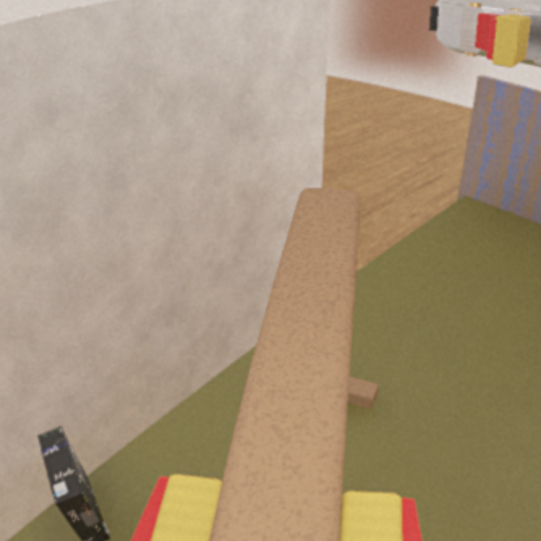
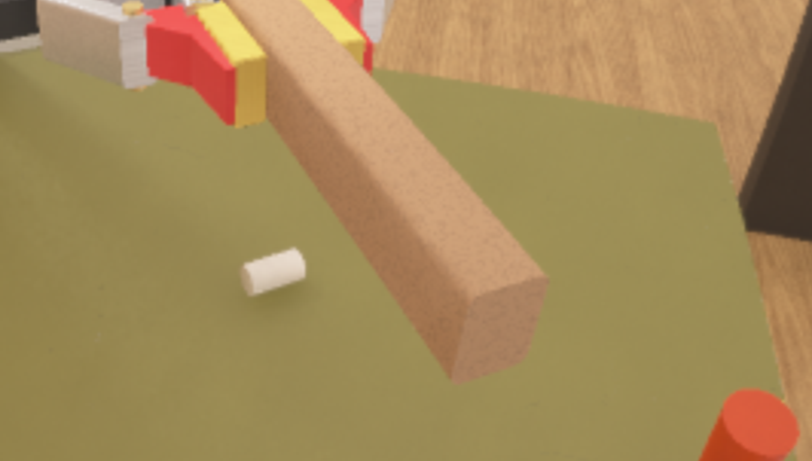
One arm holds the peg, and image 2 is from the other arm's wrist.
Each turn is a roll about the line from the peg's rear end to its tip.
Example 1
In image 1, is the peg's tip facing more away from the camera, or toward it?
Away
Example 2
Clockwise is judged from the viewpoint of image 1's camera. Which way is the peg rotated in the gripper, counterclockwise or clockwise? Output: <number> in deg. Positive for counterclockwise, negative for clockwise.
0
